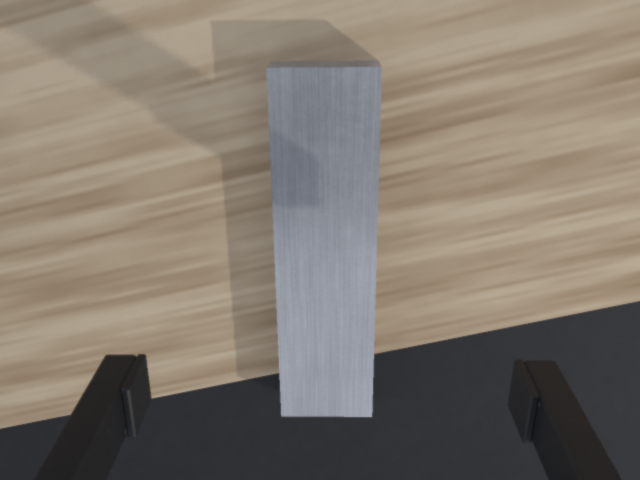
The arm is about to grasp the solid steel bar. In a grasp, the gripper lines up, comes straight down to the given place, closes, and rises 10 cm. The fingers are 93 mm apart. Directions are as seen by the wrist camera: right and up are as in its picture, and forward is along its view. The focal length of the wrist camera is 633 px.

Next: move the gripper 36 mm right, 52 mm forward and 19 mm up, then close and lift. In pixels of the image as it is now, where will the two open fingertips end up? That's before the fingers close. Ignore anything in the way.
(295, 288) and (570, 292)

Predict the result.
A finger hits the solid steel bar on the way in.

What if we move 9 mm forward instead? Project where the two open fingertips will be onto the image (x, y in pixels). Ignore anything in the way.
(157, 369) and (500, 374)
